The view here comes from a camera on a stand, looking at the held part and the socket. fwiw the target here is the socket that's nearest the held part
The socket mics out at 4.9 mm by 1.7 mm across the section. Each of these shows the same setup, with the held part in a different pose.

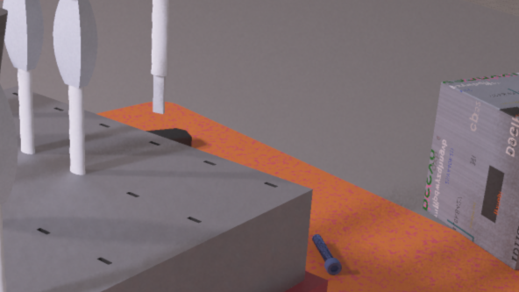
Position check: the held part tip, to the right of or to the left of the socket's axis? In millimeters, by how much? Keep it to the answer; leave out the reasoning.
Right, 1 mm
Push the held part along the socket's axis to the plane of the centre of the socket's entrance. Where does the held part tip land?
(158, 141)
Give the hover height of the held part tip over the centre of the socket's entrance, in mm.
11 mm

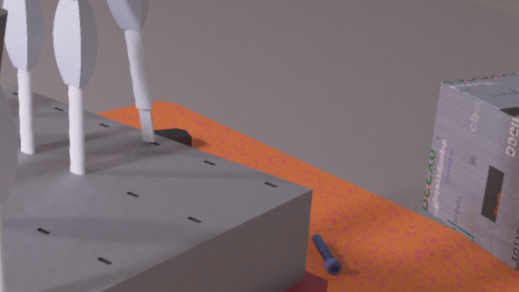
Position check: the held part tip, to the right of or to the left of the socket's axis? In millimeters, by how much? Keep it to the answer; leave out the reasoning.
Left, 2 mm
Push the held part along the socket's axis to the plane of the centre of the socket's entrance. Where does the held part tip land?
(149, 142)
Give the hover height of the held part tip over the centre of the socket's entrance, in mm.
0 mm

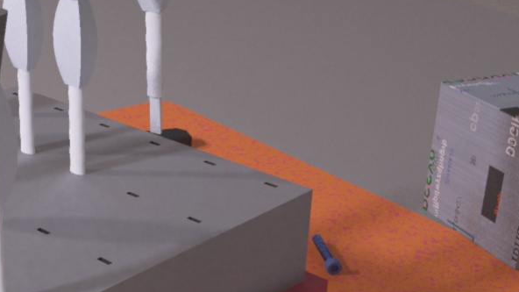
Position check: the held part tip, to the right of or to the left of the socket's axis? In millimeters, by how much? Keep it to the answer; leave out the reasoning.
0 mm
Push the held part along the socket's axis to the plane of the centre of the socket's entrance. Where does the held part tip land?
(155, 142)
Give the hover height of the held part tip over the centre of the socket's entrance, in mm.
4 mm

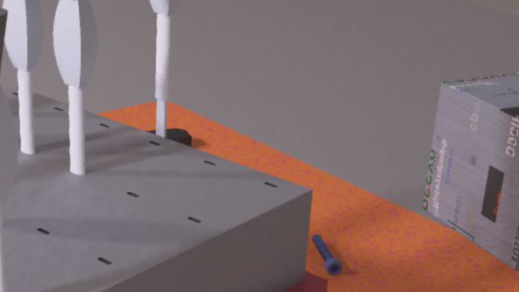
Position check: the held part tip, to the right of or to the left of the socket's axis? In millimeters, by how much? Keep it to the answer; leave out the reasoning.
Right, 2 mm
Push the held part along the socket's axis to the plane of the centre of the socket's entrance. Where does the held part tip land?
(160, 140)
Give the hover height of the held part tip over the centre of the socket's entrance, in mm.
2 mm

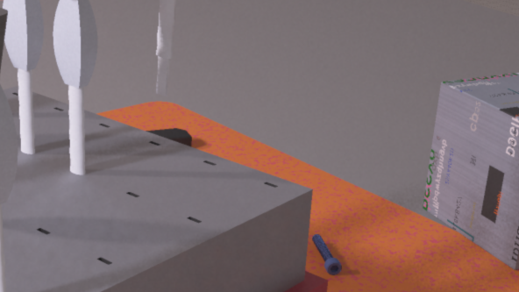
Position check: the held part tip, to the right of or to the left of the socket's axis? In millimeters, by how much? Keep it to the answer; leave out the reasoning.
Right, 2 mm
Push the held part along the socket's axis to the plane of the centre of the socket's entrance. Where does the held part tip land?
(160, 146)
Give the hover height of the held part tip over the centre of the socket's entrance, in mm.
19 mm

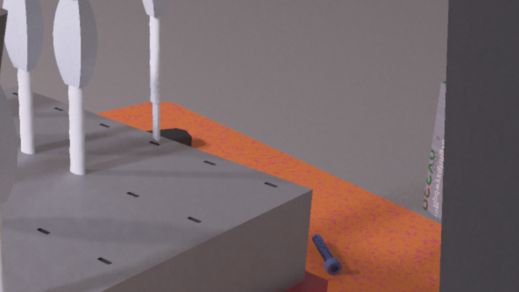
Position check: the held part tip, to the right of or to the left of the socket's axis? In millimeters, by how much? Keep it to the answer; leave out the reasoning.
Right, 1 mm
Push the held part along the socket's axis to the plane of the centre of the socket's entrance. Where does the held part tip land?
(156, 142)
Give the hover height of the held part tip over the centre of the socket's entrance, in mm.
1 mm
